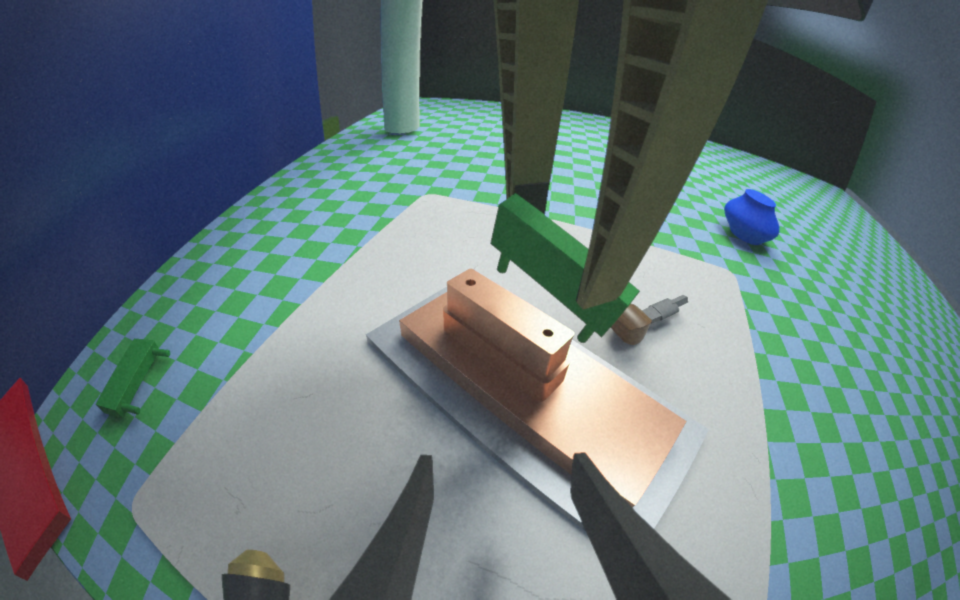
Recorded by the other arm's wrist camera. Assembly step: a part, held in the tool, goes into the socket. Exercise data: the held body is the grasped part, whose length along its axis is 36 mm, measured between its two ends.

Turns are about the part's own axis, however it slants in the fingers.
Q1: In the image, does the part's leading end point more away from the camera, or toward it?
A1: away
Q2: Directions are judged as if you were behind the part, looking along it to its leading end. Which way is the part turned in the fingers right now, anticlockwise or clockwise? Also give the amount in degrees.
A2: anticlockwise, 25 deg
